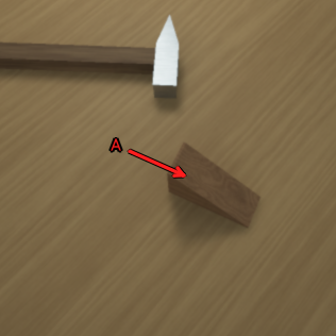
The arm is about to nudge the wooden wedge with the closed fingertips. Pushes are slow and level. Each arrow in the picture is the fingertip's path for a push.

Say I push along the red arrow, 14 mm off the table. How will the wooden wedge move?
It slides along with almost no turn.
